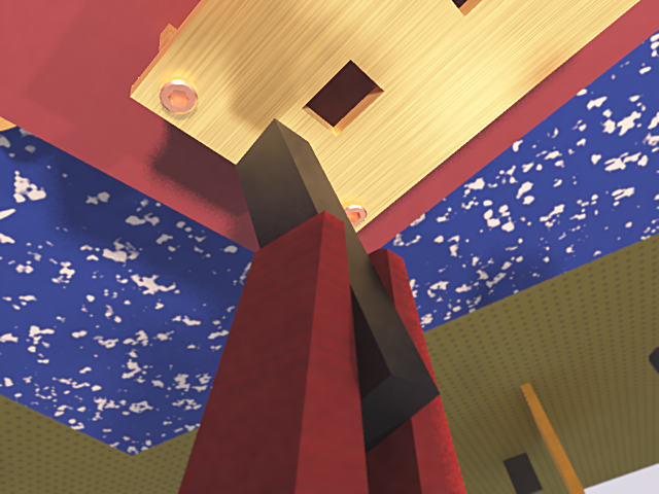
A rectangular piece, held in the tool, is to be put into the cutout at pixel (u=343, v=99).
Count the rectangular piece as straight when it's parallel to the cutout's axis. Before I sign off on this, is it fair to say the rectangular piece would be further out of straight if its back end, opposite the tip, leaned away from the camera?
No
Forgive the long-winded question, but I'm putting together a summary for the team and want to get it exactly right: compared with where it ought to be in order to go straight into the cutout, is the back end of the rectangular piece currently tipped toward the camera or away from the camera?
Toward
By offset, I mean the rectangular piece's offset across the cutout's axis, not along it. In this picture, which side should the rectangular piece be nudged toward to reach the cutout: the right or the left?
It should be nudged toward the right.
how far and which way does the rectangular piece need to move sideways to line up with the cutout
14.4 mm right
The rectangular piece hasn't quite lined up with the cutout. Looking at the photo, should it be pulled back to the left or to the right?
It should be pulled back to the right.
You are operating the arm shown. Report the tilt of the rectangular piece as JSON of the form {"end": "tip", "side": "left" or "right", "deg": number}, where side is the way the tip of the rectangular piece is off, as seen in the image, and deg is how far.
{"end": "tip", "side": "left", "deg": 6}
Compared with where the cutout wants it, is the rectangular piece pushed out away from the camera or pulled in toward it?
Pushed out
